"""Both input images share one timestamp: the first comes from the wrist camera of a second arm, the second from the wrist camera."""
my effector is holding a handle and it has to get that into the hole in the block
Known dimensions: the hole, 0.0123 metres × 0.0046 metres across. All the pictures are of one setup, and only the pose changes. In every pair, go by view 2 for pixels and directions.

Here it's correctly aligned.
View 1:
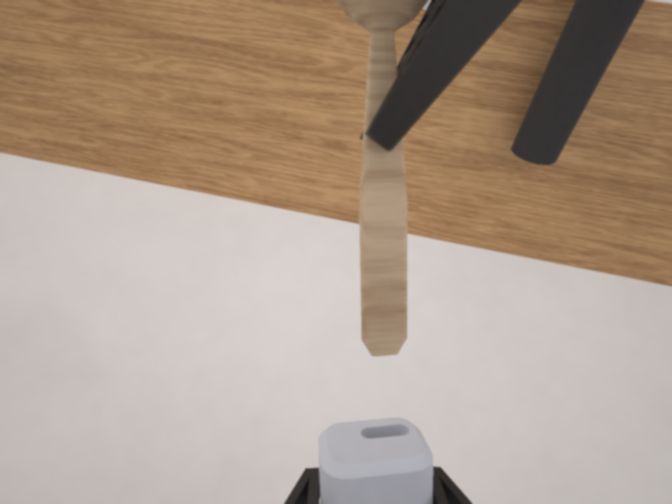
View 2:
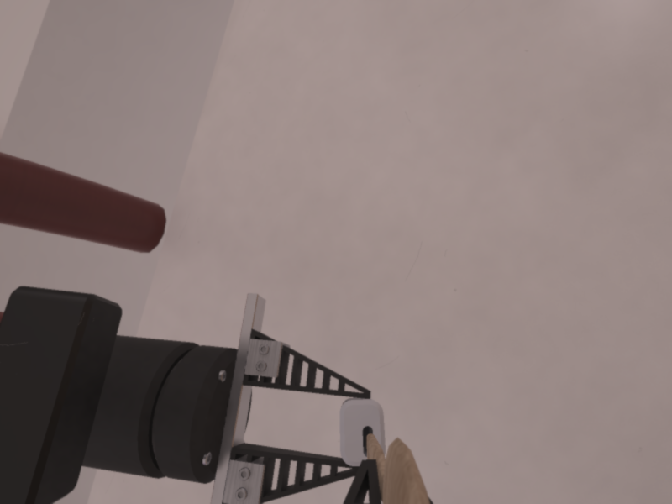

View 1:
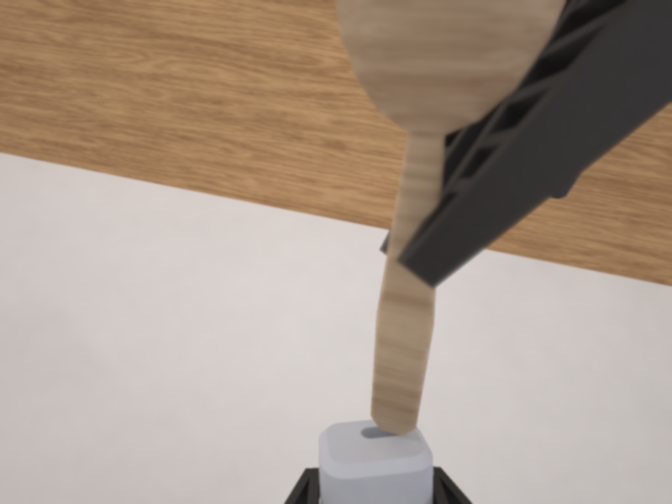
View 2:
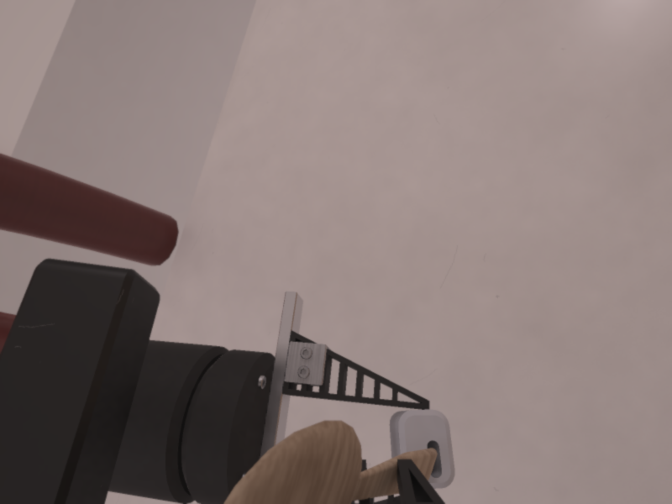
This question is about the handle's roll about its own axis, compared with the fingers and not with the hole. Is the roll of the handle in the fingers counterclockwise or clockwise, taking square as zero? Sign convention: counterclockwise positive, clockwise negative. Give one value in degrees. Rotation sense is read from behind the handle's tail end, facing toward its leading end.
-27
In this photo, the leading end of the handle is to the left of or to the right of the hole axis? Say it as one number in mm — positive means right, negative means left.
-1.6
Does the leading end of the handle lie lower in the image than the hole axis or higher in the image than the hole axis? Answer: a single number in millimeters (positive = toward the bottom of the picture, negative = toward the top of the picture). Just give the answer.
1.4
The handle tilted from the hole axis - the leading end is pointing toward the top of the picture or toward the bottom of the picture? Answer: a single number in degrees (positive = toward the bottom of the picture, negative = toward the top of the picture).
2
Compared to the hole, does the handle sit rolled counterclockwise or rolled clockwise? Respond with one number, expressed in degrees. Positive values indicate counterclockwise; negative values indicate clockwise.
-26
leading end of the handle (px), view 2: [431, 463]
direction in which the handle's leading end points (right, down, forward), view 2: [0.43, 0.38, 0.82]
